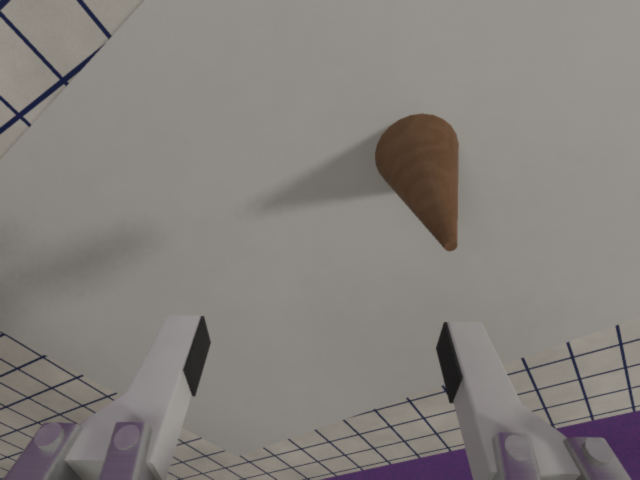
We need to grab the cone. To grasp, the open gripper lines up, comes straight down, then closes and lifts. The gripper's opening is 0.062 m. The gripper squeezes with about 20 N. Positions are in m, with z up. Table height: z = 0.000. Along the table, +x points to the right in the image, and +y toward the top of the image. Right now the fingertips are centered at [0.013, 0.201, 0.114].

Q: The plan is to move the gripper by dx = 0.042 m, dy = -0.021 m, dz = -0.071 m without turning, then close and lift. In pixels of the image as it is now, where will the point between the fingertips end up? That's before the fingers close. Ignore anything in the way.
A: [420, 235]

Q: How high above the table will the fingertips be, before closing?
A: 0.042 m

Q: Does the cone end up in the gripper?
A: No.

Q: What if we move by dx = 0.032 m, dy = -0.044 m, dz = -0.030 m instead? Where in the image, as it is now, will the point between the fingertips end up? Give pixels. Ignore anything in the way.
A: [404, 344]

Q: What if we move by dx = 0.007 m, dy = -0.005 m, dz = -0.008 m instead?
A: [347, 322]

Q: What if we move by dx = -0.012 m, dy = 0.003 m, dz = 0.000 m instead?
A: [279, 324]

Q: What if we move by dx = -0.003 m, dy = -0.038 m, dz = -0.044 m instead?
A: [317, 305]
